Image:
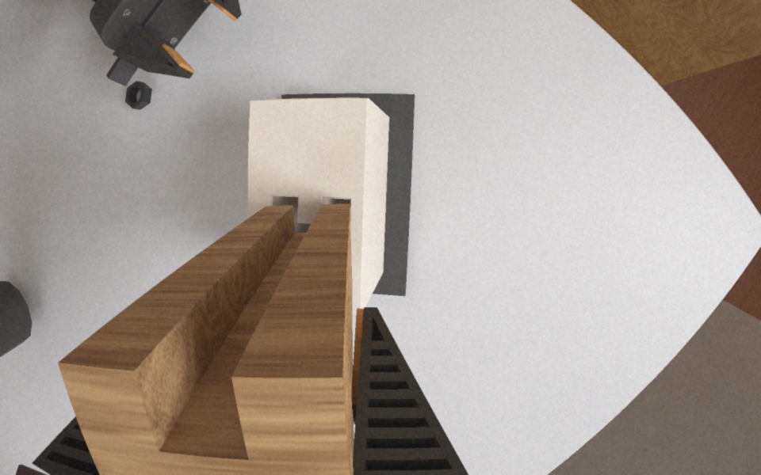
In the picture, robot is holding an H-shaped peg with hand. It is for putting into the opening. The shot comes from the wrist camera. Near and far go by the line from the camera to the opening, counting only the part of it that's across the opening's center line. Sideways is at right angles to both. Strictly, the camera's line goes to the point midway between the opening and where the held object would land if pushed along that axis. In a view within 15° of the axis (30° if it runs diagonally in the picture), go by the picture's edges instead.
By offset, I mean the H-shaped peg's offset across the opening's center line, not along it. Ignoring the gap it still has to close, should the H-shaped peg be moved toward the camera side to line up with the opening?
No

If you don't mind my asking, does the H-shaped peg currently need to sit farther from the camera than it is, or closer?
farther

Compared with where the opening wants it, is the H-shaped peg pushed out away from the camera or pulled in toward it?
Pulled in

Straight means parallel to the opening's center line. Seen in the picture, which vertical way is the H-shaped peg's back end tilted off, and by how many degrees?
Down, 8°

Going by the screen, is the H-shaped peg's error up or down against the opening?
The error is down on the screen.

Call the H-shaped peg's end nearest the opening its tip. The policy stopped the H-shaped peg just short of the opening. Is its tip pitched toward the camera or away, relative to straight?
Its tip is pitched away from the camera.

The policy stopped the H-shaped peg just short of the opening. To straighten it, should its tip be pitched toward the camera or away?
Its tip should be pitched toward the camera.

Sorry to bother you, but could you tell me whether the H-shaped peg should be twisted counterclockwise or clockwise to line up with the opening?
Clockwise

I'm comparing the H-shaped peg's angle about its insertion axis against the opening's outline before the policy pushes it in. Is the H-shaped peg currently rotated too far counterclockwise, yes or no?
Yes.

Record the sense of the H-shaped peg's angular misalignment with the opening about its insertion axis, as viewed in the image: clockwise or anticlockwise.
anticlockwise
